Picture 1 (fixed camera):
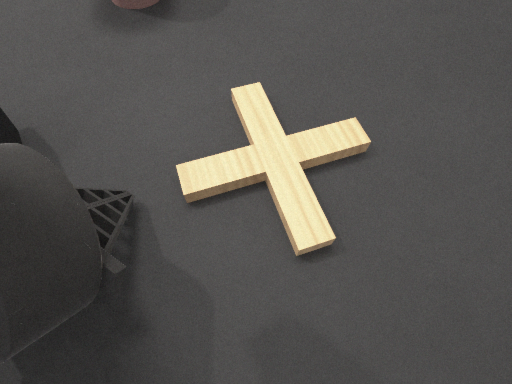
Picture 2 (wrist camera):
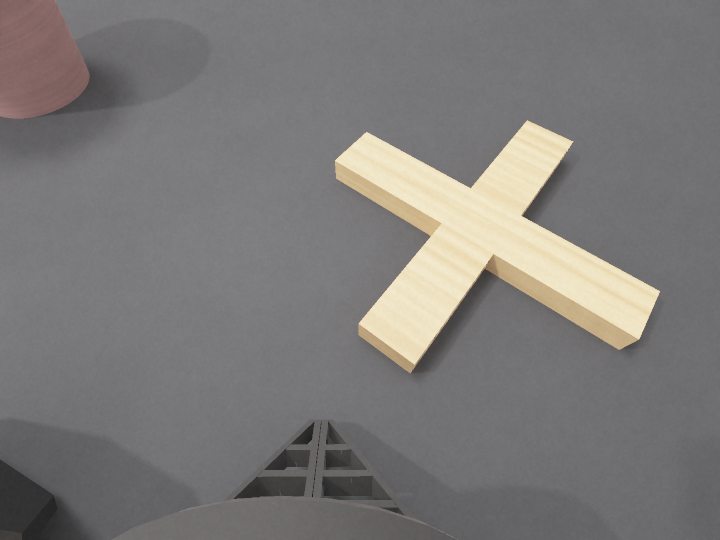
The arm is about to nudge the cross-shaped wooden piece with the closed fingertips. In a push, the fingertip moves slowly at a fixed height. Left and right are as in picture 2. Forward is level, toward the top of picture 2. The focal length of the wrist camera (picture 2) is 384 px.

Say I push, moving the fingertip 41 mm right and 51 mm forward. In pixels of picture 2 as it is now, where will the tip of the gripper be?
(442, 275)

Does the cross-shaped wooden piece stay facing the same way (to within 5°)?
Yes

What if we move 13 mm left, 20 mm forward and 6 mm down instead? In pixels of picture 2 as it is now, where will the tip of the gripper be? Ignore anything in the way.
(288, 363)

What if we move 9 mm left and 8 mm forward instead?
(294, 399)

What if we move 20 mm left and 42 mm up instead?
(206, 398)
